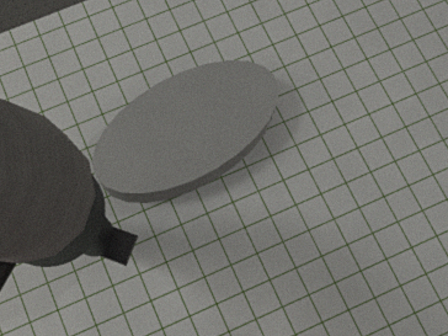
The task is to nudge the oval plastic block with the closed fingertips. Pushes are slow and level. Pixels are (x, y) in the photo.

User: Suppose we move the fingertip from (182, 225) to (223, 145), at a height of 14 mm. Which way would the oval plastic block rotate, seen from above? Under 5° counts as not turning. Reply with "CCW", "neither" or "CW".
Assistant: CCW
